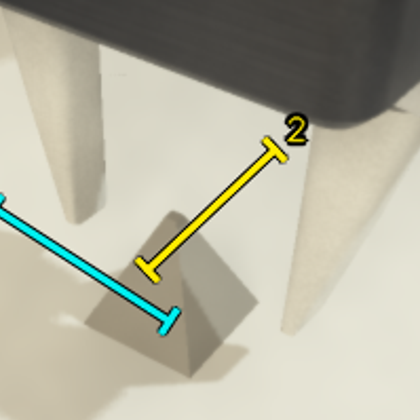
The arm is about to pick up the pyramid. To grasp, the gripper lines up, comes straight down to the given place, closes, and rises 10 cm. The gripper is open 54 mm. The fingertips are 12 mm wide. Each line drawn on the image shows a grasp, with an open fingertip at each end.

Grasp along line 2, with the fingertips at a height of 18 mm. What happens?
It's held firmly, and lifts cleanly.
